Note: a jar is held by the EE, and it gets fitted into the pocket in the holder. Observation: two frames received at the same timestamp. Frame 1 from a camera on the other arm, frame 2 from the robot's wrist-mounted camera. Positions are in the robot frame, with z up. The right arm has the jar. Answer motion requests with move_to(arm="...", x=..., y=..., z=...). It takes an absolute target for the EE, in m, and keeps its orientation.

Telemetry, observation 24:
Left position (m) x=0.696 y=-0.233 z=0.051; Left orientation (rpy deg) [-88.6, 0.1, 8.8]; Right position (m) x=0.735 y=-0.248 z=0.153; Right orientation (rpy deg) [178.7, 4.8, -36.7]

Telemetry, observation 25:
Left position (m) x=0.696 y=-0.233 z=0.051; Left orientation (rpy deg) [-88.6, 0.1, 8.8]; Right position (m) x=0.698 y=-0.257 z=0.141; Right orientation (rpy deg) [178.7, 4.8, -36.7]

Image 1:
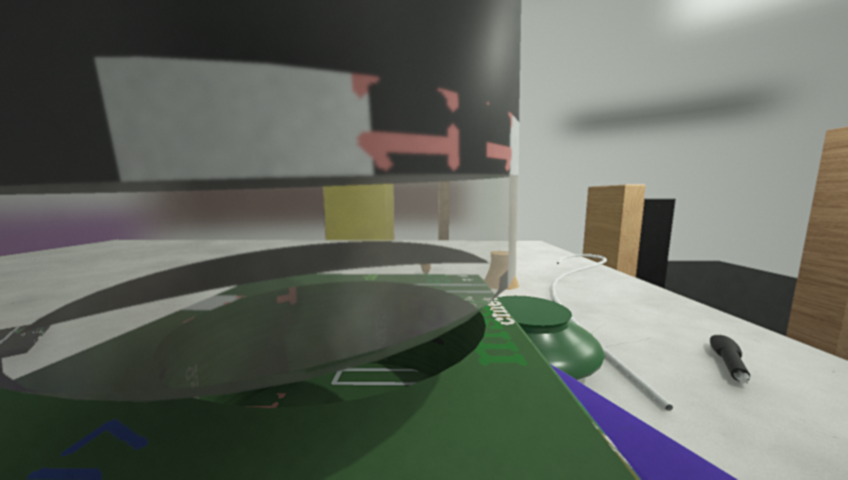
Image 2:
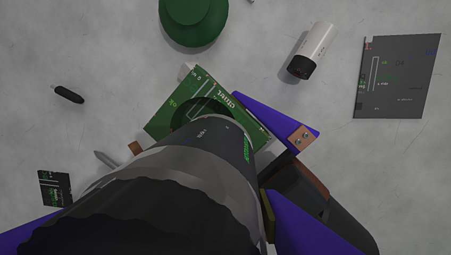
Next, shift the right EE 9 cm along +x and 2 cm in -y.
move_to(arm="right", x=0.788, y=-0.277, z=0.141)
